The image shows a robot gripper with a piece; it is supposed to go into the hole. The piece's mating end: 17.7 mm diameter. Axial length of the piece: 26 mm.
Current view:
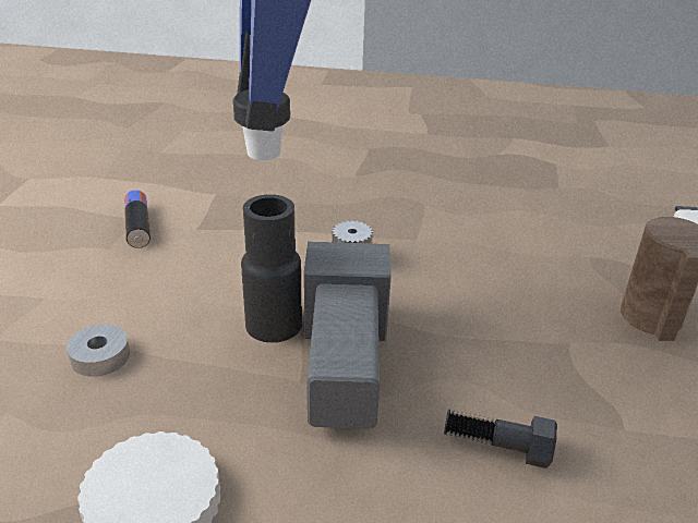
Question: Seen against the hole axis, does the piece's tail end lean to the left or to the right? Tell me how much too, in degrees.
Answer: 0°
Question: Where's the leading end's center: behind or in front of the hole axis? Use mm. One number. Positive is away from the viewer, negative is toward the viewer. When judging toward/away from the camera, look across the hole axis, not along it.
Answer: -0.1
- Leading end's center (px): x=263, y=153
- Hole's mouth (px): x=268, y=206
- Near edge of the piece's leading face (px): x=264, y=160
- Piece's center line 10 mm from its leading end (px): x=263, y=132
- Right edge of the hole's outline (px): x=287, y=206
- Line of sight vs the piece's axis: 64°
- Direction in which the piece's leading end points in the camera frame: [-0.03, 0.82, 0.57]
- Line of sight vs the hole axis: 60°
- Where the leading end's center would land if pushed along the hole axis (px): x=266, y=207
